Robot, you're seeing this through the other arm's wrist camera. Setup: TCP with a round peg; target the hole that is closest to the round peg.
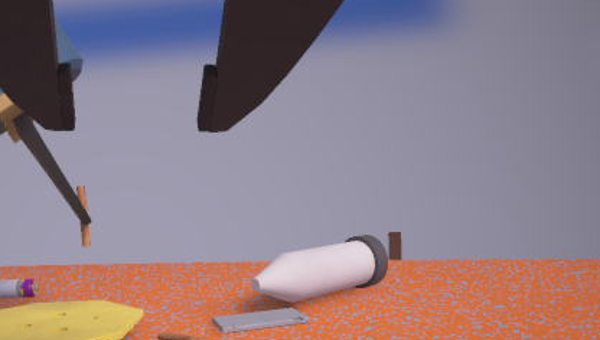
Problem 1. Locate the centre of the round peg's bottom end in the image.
(86,246)
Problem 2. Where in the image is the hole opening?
(92,317)
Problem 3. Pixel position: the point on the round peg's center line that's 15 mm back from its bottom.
(83,216)
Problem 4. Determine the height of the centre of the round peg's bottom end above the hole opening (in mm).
35.4
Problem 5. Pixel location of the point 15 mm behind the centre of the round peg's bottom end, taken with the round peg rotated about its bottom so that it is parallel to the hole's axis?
(83,216)
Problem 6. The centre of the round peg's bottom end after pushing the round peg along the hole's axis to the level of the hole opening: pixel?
(94,317)
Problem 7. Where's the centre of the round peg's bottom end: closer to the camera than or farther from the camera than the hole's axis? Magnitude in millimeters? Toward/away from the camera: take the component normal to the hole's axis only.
Unclear from this view: somewhere between 2.0 mm closer and 12.0 mm farther. I'd look again from closer, or from another side.
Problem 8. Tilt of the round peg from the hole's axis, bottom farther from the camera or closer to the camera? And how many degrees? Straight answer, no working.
4 degrees closer
